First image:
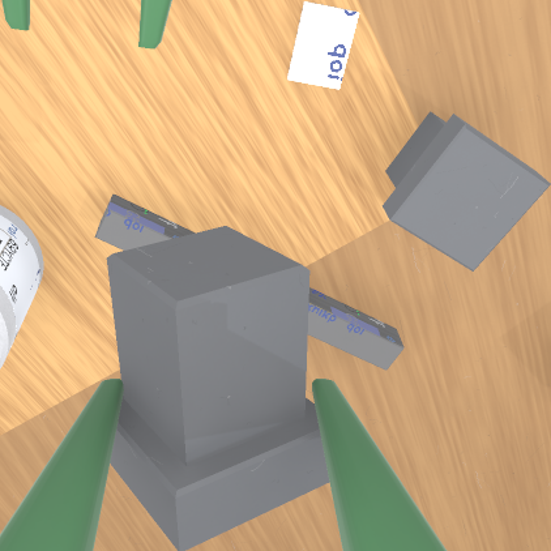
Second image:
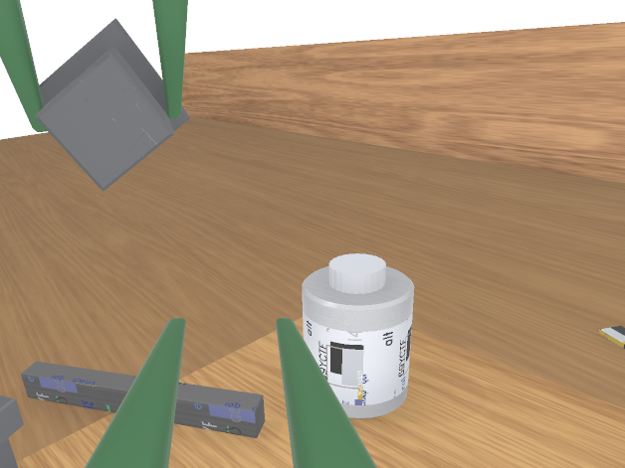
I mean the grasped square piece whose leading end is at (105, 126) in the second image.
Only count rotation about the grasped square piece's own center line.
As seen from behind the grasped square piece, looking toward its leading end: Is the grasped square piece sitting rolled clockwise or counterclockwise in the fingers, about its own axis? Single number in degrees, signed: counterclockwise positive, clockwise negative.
-32
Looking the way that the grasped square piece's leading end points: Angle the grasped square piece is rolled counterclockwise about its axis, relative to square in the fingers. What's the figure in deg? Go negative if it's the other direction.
-32
